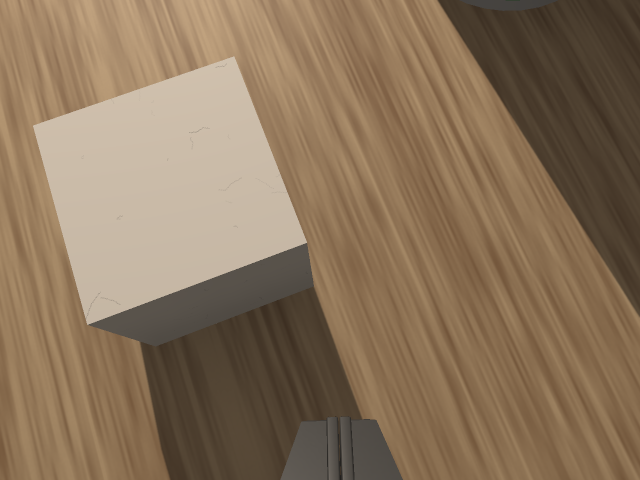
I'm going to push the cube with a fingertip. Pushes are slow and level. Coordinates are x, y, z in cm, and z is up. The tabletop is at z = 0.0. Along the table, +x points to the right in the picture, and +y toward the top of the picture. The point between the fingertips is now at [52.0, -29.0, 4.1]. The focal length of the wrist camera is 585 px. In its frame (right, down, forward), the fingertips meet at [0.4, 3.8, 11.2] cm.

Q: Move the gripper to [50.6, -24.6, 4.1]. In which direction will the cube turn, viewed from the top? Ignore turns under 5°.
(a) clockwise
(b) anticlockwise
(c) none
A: b

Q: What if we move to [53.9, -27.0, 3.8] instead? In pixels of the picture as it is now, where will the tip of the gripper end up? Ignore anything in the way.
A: [429, 332]

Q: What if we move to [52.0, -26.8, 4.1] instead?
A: [338, 322]

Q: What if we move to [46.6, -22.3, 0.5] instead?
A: [144, 181]

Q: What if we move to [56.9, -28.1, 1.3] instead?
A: [542, 390]
